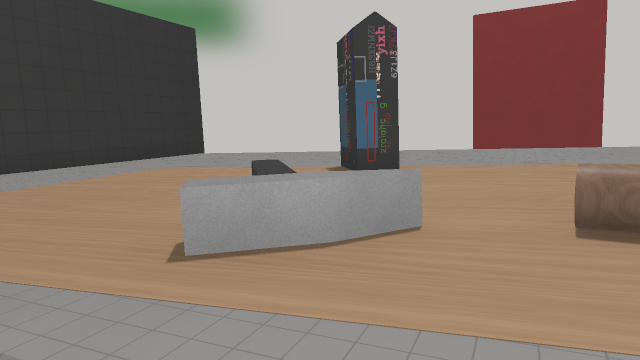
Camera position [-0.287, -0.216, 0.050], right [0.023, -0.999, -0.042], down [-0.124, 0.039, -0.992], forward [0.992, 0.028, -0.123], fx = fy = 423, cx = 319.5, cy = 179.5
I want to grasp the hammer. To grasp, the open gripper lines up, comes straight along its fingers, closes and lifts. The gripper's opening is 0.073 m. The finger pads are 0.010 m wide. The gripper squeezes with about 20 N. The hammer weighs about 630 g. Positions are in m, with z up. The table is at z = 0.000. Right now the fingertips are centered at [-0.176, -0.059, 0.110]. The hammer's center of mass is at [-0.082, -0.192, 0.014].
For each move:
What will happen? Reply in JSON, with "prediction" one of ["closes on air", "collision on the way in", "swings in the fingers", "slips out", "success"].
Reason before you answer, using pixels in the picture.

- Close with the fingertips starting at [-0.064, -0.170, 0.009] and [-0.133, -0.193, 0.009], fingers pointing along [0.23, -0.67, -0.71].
Open fingertips: [247, 208] and [274, 240]
Their height above the table: 0.009 m
Way in: clear.
The fingers overlap it by 0.032 m from their tips.
Width at the pads: 0.031 m
Once gripped, the pads press on it head-on.
Weight: about 630 g
Center of mass: [284, 203]
The pads can hold that.
Answer: {"prediction": "success"}
